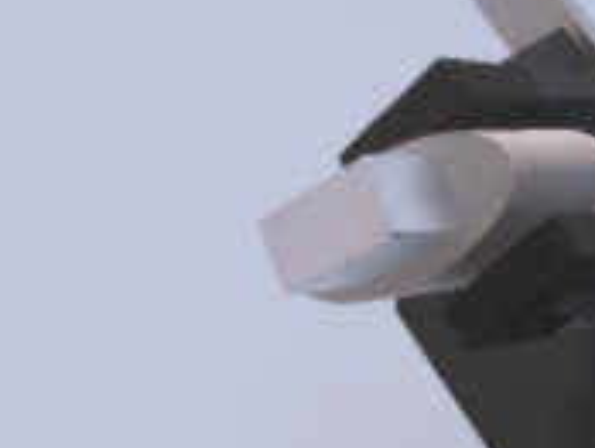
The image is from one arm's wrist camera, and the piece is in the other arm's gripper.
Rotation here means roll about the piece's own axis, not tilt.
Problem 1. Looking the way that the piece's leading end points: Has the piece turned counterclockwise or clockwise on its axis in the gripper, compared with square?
Counterclockwise

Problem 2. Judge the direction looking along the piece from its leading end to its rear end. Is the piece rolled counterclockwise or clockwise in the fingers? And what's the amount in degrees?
Clockwise, 14°

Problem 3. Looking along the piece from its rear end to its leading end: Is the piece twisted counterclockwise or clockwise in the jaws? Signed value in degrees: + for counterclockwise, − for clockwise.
+14
